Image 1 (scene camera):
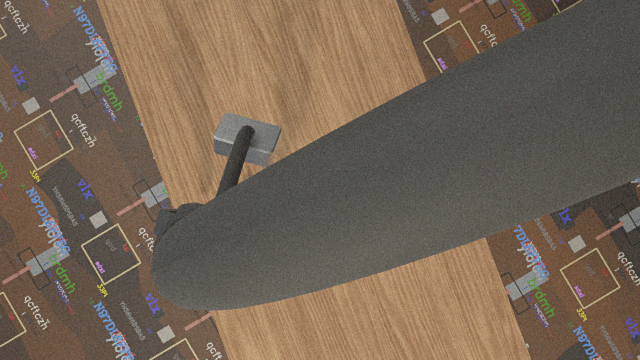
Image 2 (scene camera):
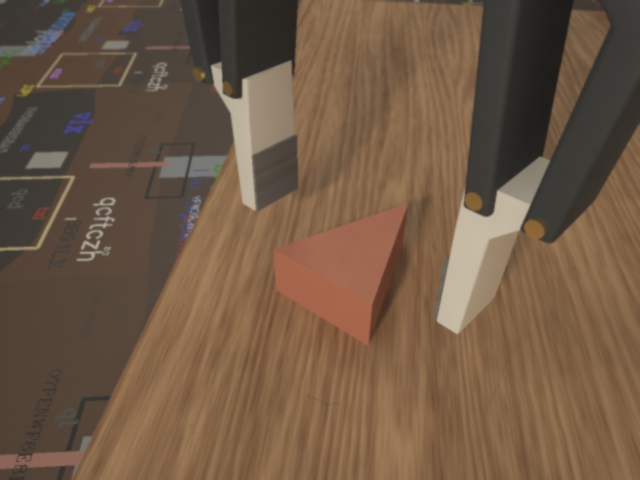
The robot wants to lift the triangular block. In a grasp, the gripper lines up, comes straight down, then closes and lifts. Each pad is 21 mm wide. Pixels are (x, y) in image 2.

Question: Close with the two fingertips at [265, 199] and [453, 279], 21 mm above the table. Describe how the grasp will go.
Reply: A finger catches its edge, and pushes it aside.
